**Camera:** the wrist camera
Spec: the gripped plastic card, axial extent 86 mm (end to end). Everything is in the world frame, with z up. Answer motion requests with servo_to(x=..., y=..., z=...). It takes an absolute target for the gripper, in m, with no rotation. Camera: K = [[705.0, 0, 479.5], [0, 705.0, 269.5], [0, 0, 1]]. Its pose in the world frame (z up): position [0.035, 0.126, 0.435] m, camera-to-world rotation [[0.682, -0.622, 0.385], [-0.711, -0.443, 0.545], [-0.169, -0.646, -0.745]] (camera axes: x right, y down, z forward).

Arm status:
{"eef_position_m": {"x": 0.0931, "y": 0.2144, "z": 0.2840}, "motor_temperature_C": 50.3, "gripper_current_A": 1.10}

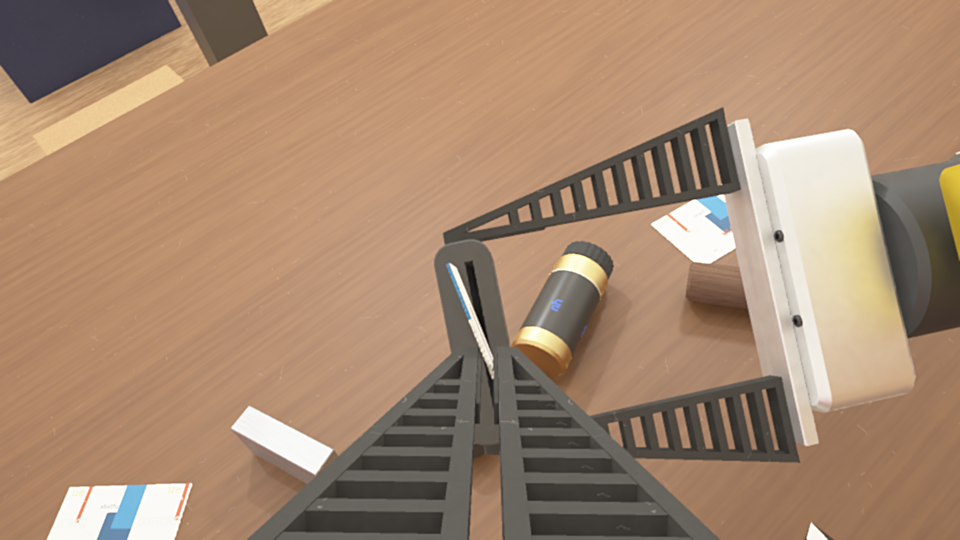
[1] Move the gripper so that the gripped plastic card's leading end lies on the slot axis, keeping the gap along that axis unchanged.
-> servo_to(x=0.0932, y=0.2144, z=0.2840)
